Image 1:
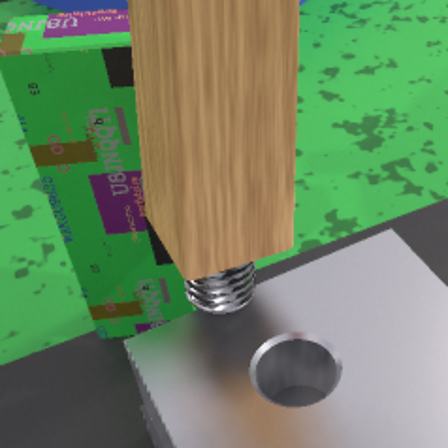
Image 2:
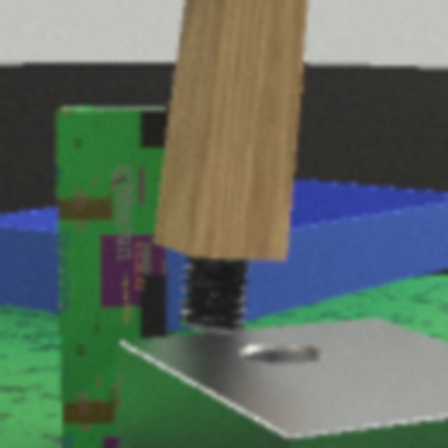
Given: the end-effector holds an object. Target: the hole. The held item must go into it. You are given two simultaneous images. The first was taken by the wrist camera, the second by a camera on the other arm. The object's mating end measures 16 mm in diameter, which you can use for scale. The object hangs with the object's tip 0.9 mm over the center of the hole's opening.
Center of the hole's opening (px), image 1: (295, 368)
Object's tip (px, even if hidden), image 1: (220, 289)
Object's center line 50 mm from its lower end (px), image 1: (214, 93)
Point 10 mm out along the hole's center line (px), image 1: (293, 337)
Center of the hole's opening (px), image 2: (282, 353)
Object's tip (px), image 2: (210, 327)
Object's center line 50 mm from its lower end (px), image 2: (233, 113)
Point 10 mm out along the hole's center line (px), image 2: (283, 308)
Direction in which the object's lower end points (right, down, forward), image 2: [-0.11, 0.96, 0.27]
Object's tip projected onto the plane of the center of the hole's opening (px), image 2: (210, 330)
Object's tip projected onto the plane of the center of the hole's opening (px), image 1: (220, 292)

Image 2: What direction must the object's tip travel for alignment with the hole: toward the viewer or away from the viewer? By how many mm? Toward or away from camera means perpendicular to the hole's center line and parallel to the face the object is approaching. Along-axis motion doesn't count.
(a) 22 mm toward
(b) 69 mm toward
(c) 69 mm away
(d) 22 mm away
a

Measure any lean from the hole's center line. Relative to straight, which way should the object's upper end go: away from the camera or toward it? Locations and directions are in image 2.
Its upper end should go toward the camera.

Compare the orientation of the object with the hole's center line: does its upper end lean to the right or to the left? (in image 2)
Right

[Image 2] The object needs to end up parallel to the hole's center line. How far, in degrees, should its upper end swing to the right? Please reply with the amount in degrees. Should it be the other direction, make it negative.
-5
